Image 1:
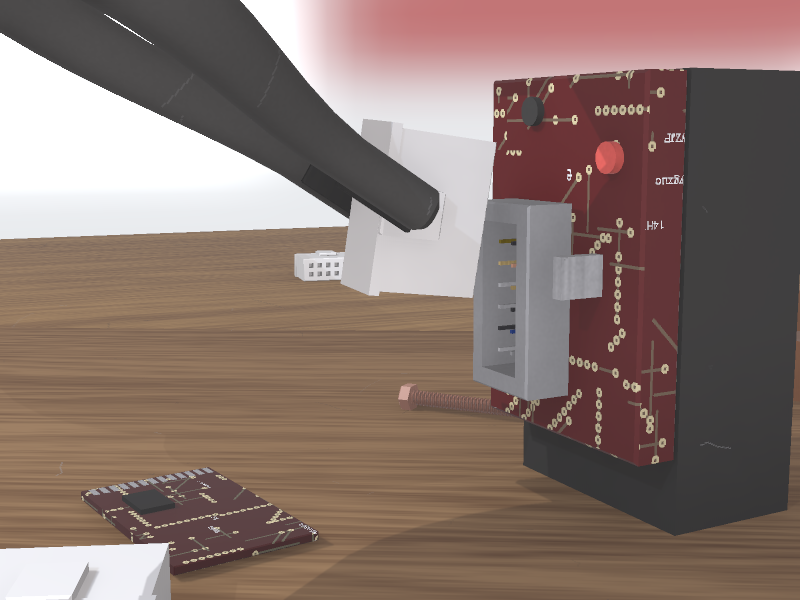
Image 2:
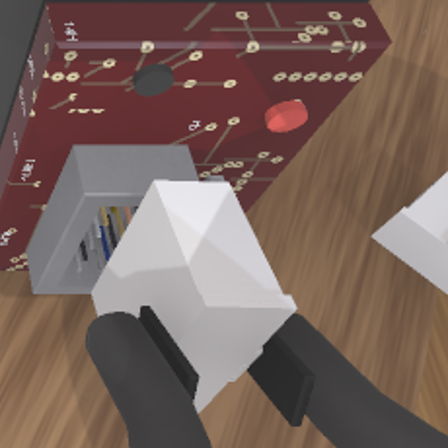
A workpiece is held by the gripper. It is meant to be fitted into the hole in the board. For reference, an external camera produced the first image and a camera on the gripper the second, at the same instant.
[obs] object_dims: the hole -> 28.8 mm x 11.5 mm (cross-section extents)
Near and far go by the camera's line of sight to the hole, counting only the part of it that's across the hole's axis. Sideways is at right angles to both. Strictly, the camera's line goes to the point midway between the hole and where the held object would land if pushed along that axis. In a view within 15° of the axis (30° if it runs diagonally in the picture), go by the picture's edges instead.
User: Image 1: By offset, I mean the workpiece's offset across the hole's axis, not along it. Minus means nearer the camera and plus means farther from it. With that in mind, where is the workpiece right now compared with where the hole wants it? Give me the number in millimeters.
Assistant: -3 mm

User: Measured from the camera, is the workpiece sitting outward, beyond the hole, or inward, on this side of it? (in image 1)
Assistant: Inward
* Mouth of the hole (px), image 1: (498, 297)
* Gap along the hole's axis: 7 mm
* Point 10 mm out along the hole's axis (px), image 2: (121, 302)

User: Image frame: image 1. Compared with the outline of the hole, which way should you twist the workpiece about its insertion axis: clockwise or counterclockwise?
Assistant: Twist it counterclockwise.

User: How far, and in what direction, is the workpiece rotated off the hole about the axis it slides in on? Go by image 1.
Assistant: 3 degrees clockwise
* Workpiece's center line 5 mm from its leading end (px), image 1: (446, 214)

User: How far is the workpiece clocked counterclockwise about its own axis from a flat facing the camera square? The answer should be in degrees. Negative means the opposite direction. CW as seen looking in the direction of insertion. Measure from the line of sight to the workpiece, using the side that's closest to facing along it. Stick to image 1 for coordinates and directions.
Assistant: -4
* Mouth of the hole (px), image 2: (109, 250)
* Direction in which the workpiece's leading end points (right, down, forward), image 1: [0.87, 0.06, 0.49]

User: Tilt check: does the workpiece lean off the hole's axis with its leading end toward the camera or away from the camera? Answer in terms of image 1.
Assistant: Away
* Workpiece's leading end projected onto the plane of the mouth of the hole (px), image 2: (143, 202)
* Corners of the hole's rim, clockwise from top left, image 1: (483, 220), (516, 224), (514, 378), (481, 366)
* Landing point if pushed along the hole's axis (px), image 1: (501, 215)
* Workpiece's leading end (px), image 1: (469, 217)

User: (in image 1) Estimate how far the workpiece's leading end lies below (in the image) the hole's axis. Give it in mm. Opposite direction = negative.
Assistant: -15

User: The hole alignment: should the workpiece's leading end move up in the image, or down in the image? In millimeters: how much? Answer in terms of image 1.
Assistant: Down, 15 mm

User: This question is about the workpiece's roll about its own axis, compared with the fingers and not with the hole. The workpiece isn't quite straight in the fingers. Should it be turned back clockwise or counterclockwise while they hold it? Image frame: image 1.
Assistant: It should be turned back counterclockwise, 3 degrees.

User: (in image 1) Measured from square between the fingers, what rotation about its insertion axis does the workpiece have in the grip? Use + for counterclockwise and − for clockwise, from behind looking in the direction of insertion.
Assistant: -3°
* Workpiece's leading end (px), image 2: (153, 240)
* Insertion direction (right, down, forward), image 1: [0.88, -0.08, 0.46]
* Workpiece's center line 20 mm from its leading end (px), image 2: (196, 356)
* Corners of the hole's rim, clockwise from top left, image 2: (100, 206), (172, 206), (116, 286), (56, 286)

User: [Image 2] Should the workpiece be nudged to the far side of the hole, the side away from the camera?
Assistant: Yes

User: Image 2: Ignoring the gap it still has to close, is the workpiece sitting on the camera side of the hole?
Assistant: Yes
